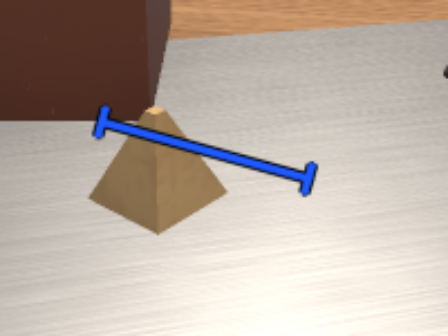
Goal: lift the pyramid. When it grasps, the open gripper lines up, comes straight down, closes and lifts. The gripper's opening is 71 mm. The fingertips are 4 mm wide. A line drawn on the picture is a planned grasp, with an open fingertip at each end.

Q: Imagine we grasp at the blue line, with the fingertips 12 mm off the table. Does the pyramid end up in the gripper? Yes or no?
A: No
